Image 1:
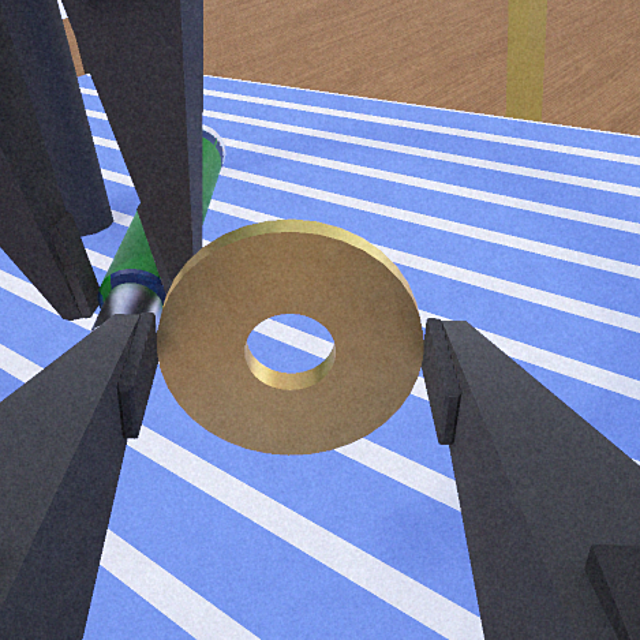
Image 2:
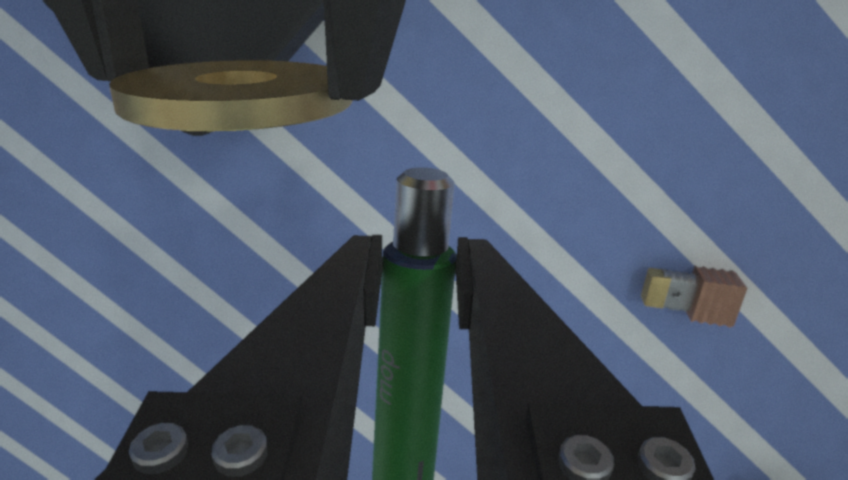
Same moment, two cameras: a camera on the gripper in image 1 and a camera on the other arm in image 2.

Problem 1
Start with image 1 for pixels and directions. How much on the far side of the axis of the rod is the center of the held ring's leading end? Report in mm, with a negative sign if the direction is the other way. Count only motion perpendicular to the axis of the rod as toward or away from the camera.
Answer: -21
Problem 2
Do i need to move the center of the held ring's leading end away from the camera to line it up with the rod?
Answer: Yes
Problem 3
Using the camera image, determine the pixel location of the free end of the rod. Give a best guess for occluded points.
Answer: (115, 354)
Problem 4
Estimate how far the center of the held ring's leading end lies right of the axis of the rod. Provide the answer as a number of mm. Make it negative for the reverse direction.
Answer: 27
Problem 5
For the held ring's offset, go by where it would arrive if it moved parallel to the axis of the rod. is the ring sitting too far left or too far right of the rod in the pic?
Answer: too far right
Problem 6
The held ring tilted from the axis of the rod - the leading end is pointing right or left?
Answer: Left
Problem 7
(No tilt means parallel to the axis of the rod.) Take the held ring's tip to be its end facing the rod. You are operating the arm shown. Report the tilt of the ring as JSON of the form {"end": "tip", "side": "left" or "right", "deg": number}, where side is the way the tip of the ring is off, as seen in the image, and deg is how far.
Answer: {"end": "tip", "side": "left", "deg": 2}
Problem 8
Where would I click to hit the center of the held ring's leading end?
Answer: (290, 336)
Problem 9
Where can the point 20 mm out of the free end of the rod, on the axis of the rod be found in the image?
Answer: (85, 430)
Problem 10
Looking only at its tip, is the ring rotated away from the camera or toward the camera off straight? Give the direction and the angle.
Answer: Away from the camera, 3°
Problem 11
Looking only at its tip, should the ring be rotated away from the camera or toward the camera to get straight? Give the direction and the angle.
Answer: Toward the camera, 3°
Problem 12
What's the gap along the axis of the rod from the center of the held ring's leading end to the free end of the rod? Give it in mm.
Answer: 12 mm
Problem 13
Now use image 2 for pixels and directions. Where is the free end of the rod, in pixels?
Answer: (426, 173)
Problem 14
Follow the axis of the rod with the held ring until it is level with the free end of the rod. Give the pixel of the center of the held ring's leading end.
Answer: (242, 168)
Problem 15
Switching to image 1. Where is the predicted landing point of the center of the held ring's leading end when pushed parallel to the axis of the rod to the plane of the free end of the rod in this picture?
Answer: (294, 295)
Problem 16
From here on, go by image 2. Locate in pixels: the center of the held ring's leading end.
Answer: (239, 103)
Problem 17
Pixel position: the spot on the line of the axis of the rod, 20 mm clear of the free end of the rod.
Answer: (434, 66)
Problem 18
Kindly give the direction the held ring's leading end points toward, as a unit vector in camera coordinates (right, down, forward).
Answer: [-0.02, 0.91, 0.42]
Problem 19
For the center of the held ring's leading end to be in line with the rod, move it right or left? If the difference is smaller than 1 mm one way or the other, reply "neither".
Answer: Right
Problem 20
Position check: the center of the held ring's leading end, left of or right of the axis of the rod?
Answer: Left
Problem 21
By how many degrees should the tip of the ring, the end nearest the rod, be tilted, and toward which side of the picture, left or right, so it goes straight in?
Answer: 3° to the left
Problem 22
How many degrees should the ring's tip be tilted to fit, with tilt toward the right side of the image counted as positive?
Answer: -3°
